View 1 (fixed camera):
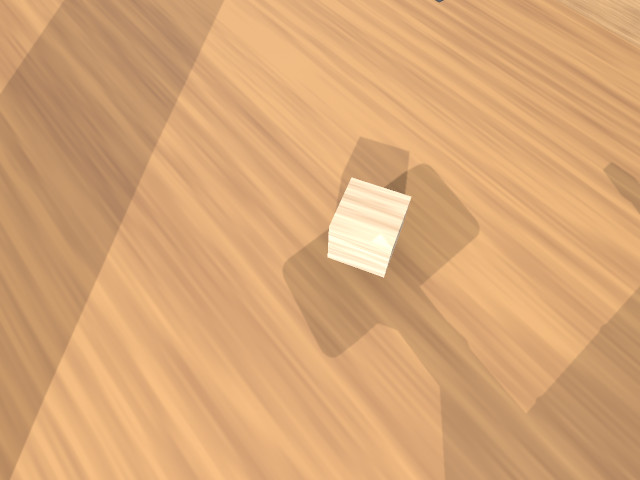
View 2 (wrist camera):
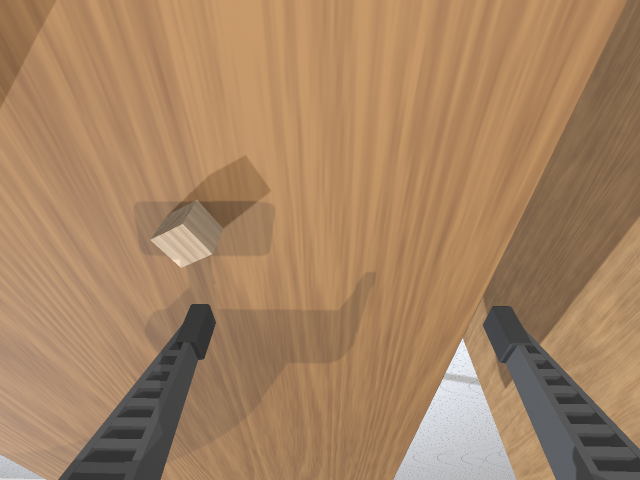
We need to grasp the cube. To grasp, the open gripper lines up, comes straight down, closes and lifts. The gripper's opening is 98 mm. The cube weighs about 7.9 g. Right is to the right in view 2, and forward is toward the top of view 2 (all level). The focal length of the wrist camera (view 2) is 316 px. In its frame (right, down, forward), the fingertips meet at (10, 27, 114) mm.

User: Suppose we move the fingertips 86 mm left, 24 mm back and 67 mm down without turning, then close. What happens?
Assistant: It's held firmly, and lifts cleanly.

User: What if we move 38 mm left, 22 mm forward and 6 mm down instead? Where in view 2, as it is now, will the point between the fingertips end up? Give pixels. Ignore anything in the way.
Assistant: (238, 255)

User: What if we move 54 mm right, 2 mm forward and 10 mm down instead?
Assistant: (489, 293)
